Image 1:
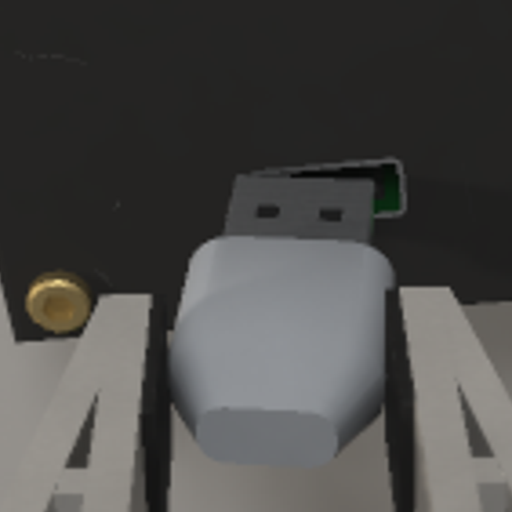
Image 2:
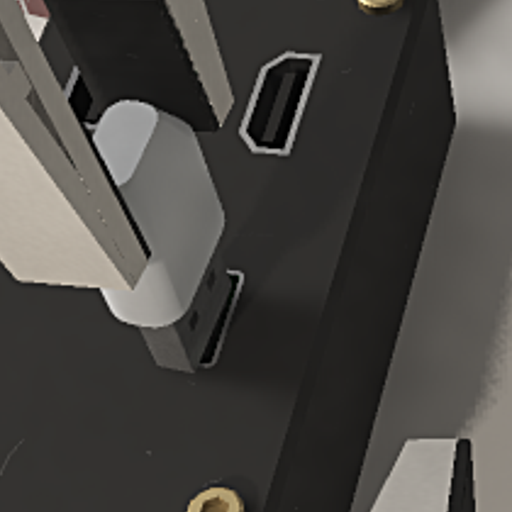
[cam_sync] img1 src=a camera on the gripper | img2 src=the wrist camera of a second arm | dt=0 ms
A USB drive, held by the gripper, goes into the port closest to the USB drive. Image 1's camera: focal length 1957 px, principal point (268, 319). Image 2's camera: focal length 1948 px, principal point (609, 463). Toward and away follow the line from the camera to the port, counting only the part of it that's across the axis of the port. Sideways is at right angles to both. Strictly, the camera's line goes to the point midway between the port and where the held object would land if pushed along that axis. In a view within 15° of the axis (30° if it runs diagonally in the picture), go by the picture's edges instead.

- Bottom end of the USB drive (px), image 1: (305, 197)
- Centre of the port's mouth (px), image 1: (327, 193)
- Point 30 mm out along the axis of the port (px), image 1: (325, 411)
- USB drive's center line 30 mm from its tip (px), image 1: (269, 421)
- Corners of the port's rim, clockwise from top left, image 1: (252, 175), (397, 162), (402, 211), (259, 223)
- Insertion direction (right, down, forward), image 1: [0.03, -0.59, 0.81]
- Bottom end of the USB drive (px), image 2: (195, 325)
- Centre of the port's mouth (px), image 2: (204, 316)
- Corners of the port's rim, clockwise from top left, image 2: (198, 270), (241, 274), (211, 364), (166, 359)
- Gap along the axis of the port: 0.9 mm
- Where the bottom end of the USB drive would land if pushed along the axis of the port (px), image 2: (197, 330)
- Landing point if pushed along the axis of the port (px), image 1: (305, 192)

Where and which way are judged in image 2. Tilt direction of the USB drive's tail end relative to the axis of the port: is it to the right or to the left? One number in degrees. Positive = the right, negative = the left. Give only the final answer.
-2

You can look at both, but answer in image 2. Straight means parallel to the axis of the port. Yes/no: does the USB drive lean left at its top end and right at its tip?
yes

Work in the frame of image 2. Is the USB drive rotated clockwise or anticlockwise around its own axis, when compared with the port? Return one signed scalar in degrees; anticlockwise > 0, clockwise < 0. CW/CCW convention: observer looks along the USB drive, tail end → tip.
-6

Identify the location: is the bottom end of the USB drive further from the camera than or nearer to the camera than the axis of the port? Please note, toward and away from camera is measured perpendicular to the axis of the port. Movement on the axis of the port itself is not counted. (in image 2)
Nearer

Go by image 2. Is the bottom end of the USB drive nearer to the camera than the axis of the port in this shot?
Yes

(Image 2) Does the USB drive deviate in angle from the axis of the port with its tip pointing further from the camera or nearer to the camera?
Further

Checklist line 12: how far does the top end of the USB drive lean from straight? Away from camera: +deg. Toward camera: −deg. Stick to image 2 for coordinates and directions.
-4°

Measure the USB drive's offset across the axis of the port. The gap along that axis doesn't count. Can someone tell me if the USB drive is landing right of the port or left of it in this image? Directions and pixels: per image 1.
It's landing left of it.
